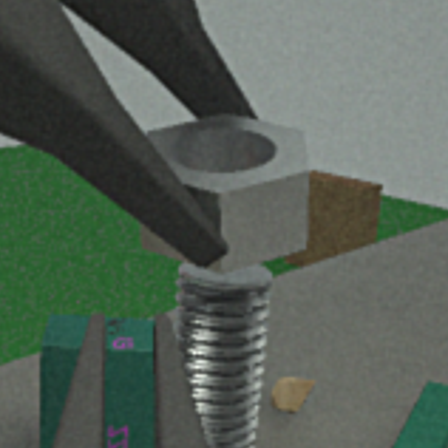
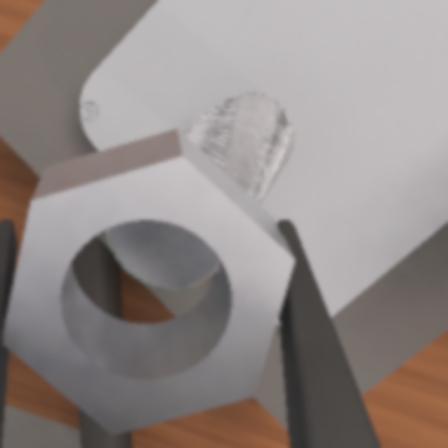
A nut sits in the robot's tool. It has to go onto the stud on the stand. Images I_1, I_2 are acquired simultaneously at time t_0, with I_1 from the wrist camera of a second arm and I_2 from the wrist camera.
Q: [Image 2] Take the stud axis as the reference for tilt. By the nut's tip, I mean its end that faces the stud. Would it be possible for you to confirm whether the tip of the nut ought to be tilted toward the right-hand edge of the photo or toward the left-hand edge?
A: It ought to be tilted toward the right-hand edge.

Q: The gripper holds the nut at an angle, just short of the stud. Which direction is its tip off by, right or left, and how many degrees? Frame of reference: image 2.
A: Left, 16.7 degrees

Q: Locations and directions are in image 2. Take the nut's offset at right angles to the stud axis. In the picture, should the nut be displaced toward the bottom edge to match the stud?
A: No

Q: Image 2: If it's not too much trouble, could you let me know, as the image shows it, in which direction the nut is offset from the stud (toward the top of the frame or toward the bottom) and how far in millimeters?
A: Toward the bottom of the frame, 1 mm

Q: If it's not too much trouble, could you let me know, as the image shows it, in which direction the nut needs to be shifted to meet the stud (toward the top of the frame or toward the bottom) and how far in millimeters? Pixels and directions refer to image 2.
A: Toward the top of the frame, 1 mm
